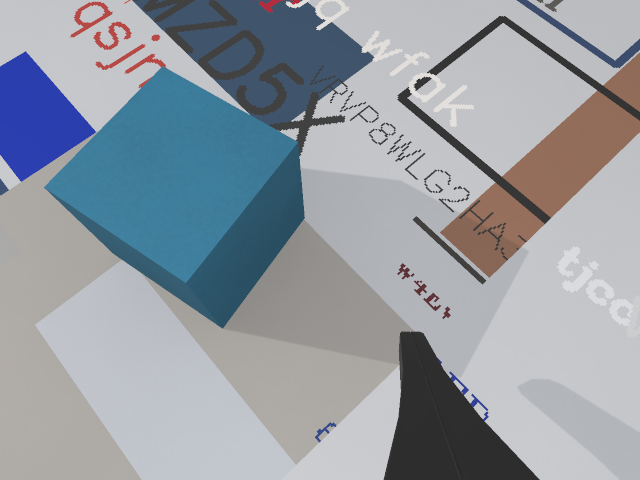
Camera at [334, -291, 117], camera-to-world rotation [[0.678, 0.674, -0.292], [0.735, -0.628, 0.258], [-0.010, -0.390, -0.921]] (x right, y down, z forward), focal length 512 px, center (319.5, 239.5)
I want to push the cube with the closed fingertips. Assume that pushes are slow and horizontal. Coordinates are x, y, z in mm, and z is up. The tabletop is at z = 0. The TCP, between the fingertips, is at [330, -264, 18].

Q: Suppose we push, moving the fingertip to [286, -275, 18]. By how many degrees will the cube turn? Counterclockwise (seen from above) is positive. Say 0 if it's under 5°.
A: 0
